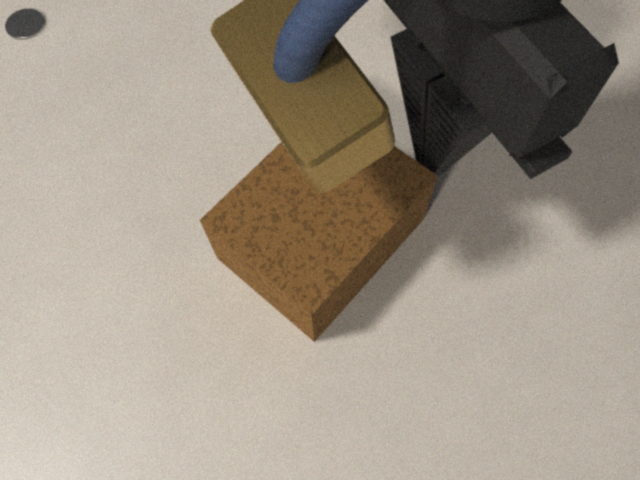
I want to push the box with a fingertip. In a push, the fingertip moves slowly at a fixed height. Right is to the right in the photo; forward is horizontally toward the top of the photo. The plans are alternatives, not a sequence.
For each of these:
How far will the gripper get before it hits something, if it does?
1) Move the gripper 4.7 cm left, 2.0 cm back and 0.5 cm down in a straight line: About 0.7 cm
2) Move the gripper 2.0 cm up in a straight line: All the way
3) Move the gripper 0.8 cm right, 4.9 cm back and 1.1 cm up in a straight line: About 1.3 cm
